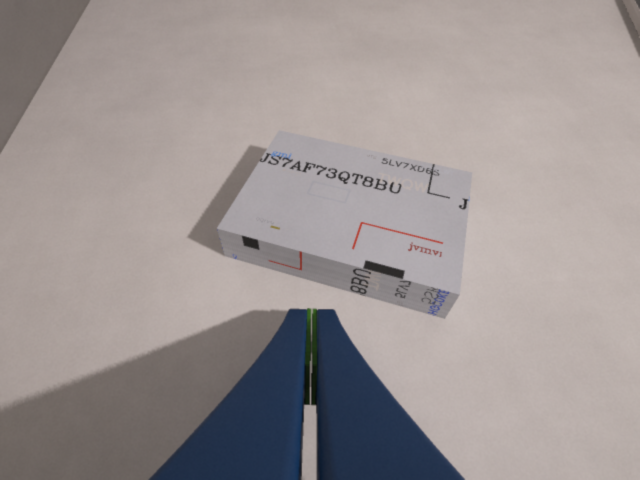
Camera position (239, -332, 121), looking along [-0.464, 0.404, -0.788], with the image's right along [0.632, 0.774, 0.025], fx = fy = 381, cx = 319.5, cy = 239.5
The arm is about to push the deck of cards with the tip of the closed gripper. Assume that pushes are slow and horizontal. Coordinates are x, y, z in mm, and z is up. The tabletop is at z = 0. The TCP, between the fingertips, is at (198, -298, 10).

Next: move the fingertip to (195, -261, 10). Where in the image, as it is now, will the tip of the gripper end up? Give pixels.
(386, 257)

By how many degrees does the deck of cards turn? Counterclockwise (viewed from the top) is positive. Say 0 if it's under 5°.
18
